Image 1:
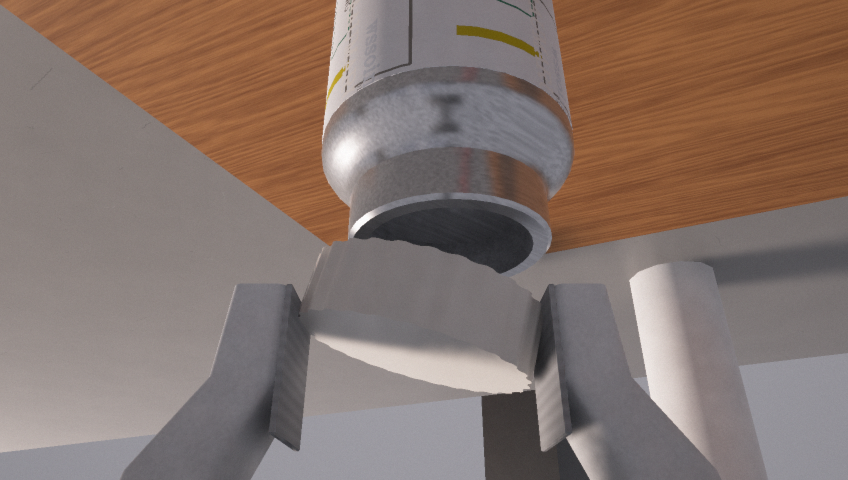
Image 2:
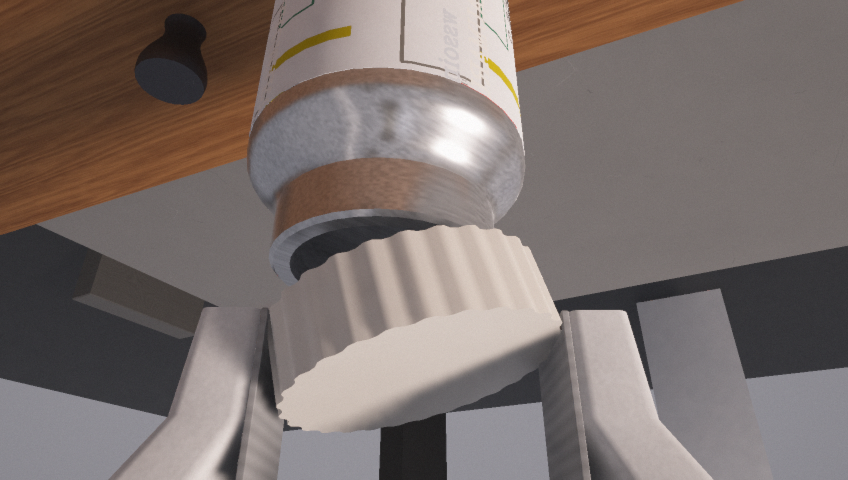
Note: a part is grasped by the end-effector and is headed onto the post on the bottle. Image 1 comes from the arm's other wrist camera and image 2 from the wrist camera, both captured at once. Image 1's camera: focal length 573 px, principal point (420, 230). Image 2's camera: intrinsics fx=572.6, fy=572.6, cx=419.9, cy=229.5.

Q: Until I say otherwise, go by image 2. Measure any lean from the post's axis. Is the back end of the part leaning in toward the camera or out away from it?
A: toward

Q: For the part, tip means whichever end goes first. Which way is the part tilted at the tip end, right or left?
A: Left

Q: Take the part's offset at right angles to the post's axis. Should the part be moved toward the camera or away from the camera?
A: away from the camera

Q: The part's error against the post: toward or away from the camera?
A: Toward

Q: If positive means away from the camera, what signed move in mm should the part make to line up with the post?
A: +4 mm

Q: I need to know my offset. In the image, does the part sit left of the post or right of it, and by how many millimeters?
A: Right of it, 4 mm

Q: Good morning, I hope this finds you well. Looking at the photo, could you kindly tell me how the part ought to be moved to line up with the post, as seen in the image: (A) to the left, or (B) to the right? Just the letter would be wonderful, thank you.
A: A
